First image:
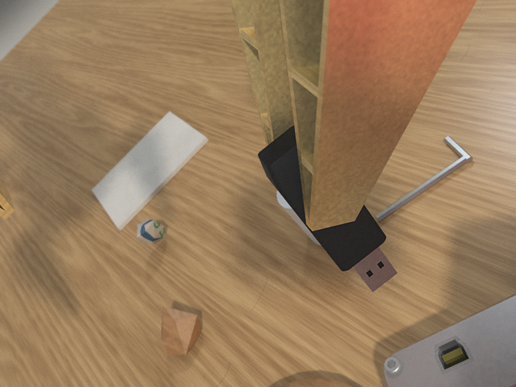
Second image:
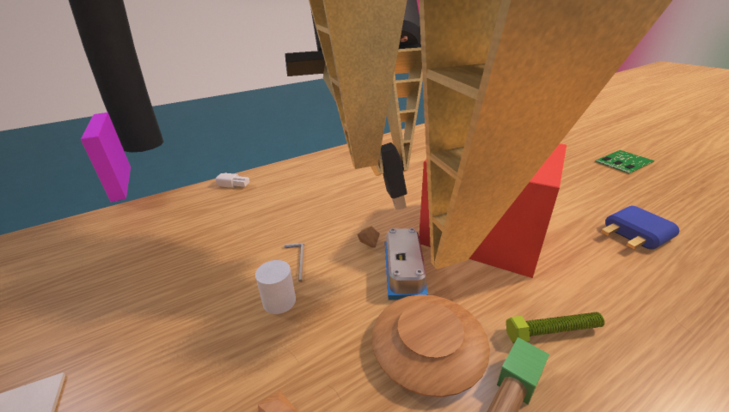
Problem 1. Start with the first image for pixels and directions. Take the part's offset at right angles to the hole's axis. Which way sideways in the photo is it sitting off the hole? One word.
left
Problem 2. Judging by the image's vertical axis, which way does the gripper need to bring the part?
Down
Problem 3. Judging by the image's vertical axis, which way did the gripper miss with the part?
Up
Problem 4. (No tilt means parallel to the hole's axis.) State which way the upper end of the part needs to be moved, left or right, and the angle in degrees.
Right, 3 degrees
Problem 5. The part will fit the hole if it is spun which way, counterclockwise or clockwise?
clockwise
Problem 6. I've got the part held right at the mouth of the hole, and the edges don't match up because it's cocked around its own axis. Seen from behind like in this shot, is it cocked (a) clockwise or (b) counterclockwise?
b
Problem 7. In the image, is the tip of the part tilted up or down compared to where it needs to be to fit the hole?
down
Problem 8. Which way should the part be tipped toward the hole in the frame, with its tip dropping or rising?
rising
